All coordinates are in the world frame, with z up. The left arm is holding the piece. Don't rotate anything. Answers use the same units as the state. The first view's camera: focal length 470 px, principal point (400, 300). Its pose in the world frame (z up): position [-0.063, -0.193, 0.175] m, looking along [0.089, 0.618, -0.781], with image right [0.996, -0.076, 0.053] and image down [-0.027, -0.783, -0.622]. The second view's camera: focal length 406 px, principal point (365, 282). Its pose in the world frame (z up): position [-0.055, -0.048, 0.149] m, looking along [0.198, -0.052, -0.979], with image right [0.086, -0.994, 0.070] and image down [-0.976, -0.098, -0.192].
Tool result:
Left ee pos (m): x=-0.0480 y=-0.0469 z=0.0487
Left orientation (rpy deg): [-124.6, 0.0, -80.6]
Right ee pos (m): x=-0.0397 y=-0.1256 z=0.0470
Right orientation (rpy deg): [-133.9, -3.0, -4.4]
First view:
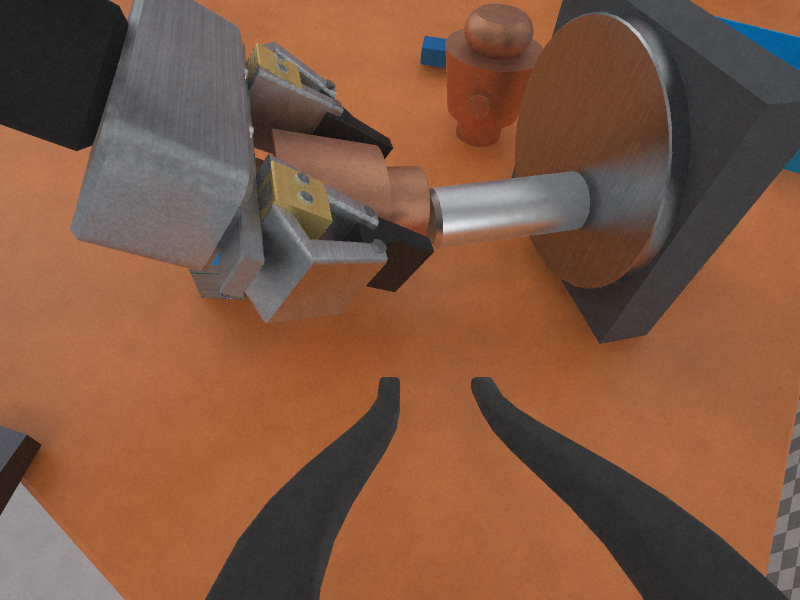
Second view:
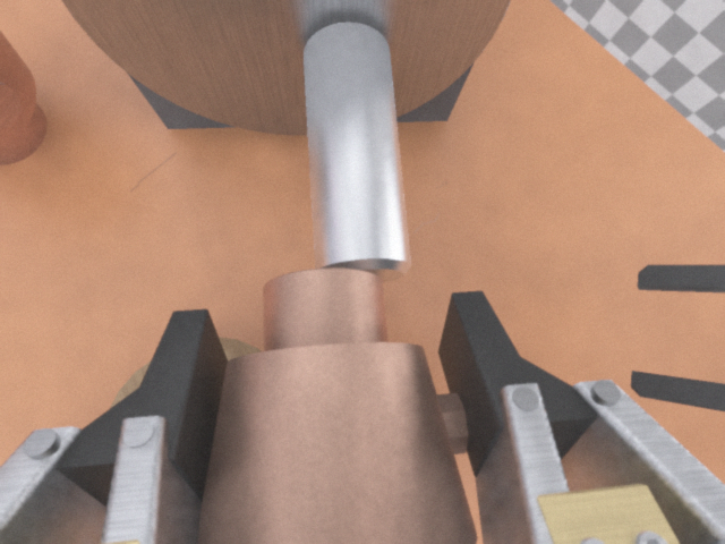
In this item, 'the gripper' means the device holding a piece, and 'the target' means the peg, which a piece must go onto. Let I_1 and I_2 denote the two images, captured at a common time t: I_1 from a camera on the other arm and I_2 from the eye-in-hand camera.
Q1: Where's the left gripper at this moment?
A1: x=-0.0480 y=-0.0469 z=0.0487
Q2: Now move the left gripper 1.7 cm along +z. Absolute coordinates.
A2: x=-0.0480 y=-0.0469 z=0.0657
